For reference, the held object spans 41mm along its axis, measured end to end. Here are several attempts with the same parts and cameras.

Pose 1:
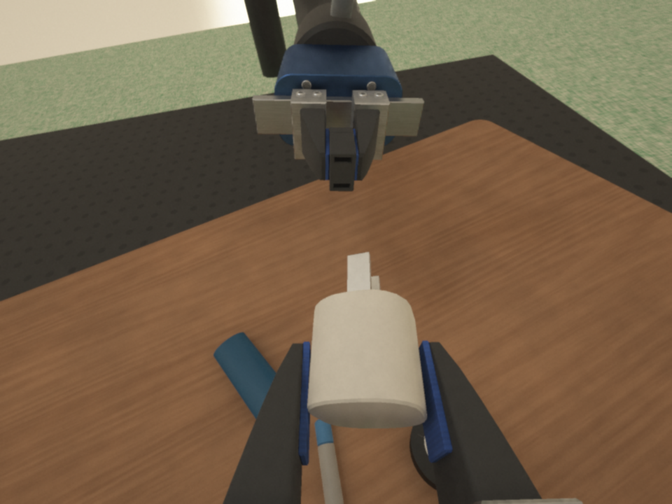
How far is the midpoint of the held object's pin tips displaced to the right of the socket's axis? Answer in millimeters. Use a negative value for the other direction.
5
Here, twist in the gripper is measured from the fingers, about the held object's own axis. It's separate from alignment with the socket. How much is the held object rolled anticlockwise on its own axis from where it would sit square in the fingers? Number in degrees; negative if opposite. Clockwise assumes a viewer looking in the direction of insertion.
20
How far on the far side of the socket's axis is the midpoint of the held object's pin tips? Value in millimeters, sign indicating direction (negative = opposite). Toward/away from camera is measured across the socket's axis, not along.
-2

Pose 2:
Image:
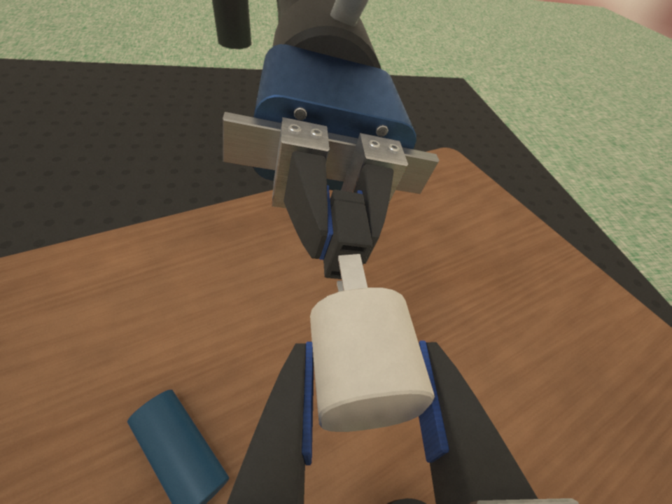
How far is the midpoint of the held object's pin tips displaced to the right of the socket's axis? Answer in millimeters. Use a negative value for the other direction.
0
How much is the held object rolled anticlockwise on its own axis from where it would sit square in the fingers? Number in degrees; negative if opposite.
0
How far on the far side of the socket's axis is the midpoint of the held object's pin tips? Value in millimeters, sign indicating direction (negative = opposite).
0

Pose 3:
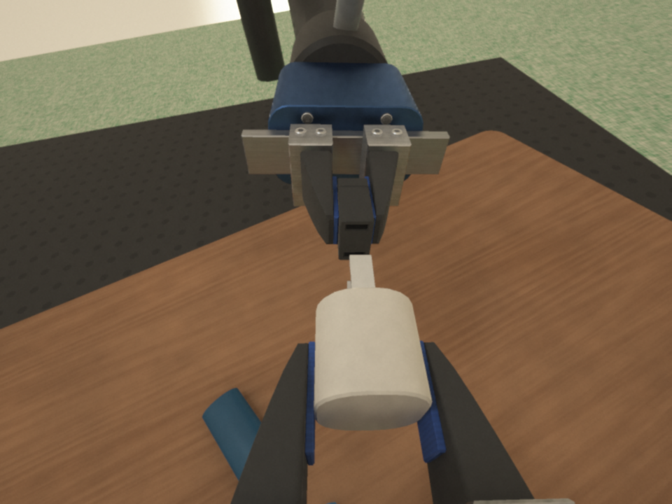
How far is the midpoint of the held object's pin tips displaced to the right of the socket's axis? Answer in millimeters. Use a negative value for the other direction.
0
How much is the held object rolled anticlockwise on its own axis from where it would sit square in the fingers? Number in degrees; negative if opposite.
0
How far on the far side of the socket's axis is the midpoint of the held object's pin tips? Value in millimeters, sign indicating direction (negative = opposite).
0

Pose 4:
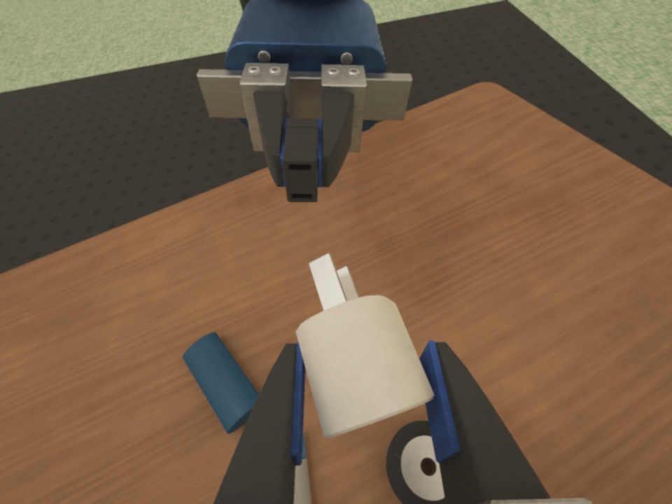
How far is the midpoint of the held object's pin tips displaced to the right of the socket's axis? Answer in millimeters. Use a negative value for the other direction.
9
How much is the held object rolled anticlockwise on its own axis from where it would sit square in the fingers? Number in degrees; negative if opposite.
27
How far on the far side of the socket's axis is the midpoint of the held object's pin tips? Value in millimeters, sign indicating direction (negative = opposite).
3

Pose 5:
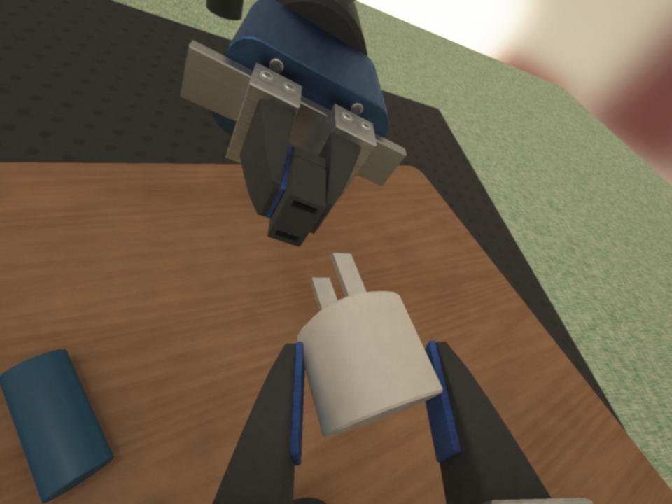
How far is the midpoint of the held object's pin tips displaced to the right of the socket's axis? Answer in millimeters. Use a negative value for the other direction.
10
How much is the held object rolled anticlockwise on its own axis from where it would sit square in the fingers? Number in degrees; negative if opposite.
-30
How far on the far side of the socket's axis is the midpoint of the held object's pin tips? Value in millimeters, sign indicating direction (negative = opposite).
9

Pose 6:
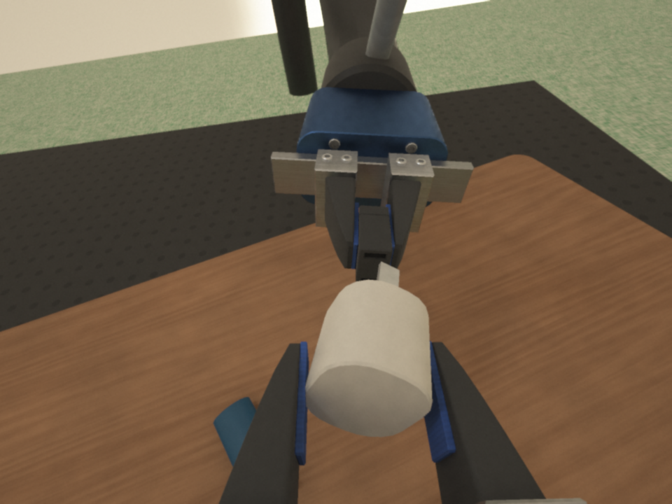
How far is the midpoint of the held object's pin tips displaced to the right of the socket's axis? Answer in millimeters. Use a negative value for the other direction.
2
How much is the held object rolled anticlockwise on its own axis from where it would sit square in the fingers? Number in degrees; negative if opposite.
-22
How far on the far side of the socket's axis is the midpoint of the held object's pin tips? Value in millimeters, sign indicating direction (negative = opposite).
-3
